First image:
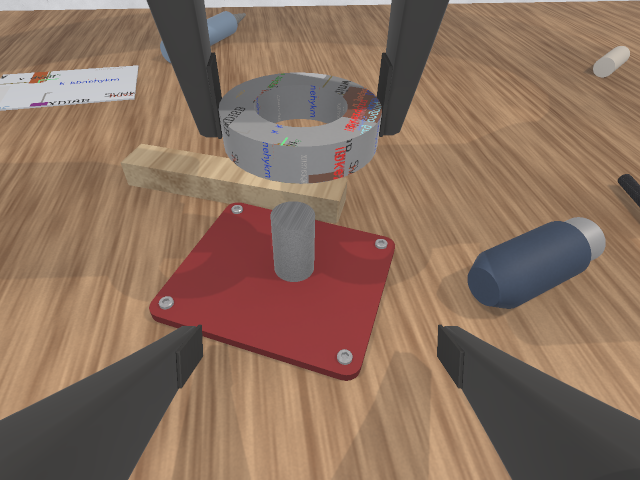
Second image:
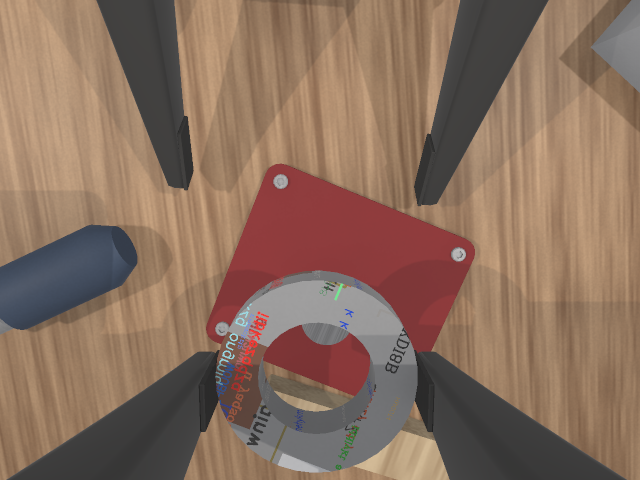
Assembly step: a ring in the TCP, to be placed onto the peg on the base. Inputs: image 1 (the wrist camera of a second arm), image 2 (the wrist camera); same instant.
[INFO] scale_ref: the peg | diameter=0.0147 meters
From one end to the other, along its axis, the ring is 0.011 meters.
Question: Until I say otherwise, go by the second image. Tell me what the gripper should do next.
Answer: It's lined up and straight, so push it straight on.
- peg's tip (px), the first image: (292, 215)
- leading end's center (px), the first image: (301, 139)
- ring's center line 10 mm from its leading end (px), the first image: (301, 106)
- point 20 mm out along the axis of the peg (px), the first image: (291, 163)
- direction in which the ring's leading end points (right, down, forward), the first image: [-0.03, 0.72, 0.69]
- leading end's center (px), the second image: (316, 361)
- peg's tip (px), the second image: (327, 320)
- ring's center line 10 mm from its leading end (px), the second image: (316, 377)
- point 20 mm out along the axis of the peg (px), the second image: (328, 343)
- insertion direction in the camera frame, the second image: [0.00, -0.15, 0.99]
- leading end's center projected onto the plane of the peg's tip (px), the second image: (316, 326)
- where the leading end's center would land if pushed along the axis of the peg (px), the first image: (301, 211)
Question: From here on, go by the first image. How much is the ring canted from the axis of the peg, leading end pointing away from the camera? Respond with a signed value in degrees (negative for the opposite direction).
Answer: 0
